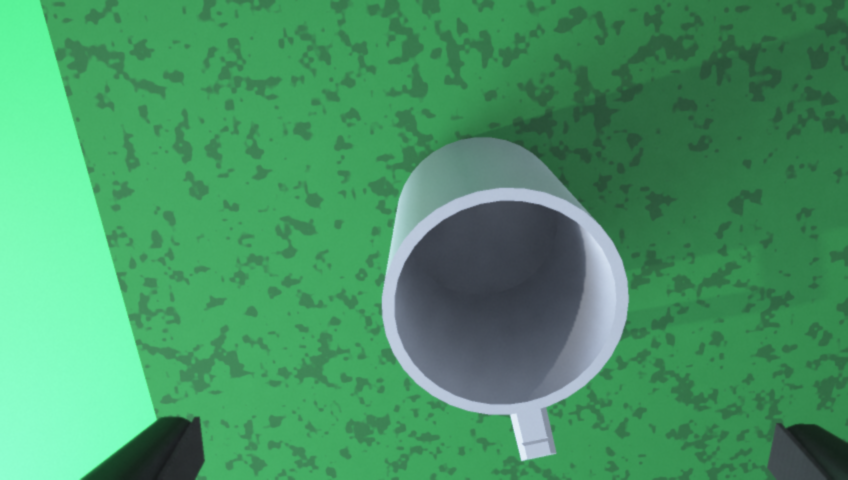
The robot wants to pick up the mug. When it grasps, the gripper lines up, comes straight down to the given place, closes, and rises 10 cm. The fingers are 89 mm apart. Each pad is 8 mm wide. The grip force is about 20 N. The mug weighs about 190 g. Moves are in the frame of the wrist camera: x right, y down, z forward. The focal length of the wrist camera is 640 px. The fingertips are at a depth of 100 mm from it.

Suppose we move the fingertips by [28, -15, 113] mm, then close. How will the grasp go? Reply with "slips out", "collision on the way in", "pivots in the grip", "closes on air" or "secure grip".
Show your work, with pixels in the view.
Open fingertips: [405, 288] and [672, 291]
Their height above the table: 62 mm
Way in: a finger hits the mug at [399, 331].
Answer: collision on the way in

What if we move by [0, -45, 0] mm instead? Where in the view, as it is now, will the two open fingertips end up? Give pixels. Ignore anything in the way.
[202, 154] and [770, 160]

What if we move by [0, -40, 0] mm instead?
[202, 181] and [770, 187]
